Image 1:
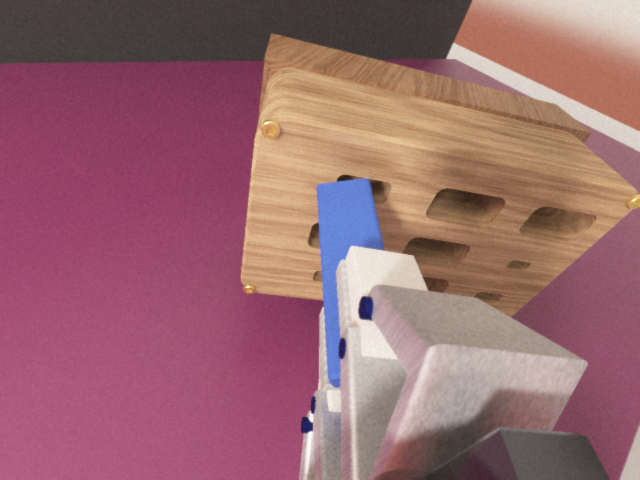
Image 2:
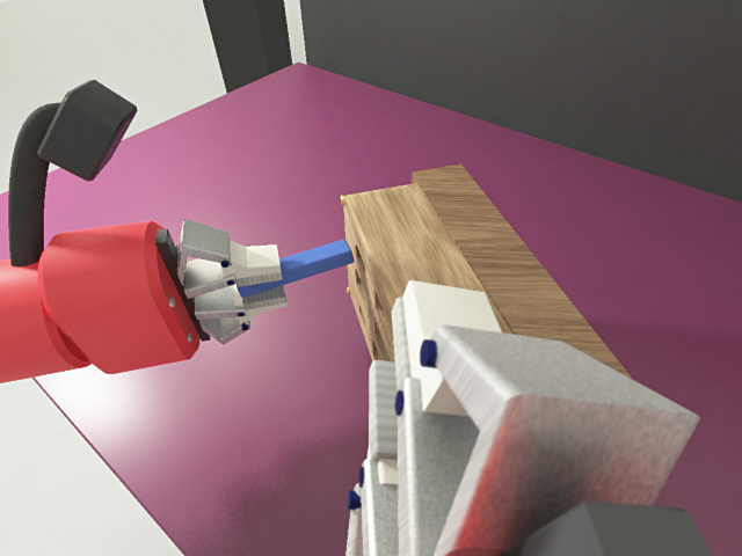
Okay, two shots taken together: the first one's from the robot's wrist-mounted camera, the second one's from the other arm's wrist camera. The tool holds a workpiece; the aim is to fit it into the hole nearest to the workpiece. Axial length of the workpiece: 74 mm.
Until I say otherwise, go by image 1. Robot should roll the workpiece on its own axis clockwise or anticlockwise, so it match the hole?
clockwise

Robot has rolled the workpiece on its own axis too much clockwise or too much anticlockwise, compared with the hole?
anticlockwise

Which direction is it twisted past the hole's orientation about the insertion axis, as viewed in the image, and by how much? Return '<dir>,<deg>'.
counterclockwise,20

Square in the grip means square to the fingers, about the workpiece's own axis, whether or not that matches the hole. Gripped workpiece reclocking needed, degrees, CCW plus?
-20°

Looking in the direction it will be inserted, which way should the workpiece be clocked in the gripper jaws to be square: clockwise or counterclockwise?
Clockwise

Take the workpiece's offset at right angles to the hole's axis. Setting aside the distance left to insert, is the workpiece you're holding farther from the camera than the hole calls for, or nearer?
Nearer

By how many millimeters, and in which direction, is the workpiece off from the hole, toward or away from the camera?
6 mm toward the camera

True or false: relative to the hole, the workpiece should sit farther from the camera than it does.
True

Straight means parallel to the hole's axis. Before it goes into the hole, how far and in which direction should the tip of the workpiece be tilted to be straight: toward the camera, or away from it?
6° away from the camera

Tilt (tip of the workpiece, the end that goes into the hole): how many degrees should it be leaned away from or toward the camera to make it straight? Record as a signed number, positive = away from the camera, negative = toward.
6°

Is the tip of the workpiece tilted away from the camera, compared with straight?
No

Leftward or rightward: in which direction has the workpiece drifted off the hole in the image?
Leftward

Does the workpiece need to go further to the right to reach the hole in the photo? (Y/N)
Y
